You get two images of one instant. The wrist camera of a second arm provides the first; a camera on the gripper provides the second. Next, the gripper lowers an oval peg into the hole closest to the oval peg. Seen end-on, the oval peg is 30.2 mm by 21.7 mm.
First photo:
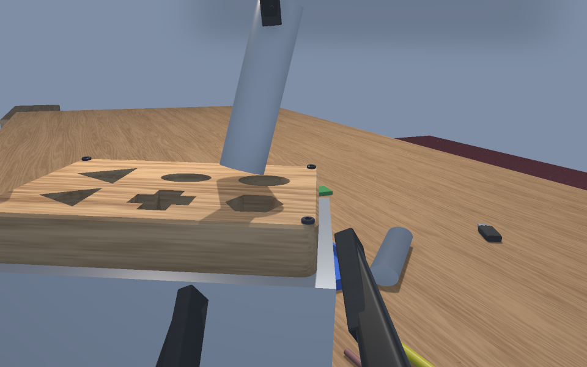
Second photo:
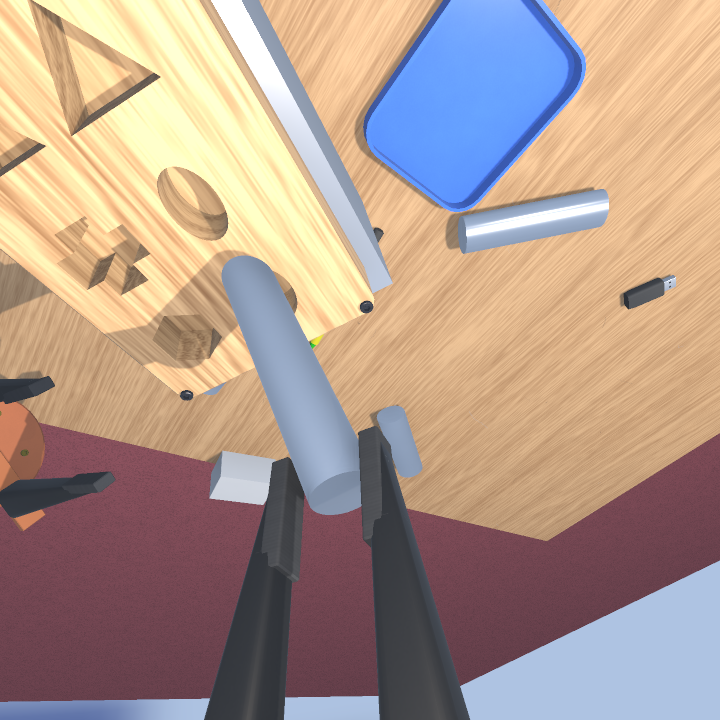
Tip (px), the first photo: (241, 169)
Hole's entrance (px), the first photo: (264, 180)
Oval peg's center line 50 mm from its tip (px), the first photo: (259, 95)
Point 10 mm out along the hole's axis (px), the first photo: (264, 165)
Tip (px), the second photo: (249, 281)
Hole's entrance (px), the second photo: (267, 297)
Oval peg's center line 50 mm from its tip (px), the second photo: (285, 359)
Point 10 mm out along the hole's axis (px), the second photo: (267, 309)
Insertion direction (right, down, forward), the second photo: [-0.16, -0.67, 0.72]
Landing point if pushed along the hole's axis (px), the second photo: (250, 272)
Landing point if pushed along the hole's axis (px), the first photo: (241, 179)

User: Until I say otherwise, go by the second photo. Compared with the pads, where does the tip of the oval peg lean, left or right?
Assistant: Left

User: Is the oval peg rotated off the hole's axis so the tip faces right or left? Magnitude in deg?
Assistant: Left, 16°

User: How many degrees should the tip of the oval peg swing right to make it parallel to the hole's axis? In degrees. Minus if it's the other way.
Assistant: +16

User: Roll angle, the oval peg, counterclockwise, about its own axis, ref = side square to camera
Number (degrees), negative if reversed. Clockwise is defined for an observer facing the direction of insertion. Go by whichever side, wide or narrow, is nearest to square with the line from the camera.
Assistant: +15

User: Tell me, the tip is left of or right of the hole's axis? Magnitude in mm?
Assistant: Left, 7.7 mm

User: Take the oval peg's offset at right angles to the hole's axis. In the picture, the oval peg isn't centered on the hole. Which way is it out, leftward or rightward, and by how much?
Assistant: Leftward, 7.7 mm

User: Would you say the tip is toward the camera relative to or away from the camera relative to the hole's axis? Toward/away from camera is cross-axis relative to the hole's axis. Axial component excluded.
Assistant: Toward

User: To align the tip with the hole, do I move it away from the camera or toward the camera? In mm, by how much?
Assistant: Away, 13.0 mm
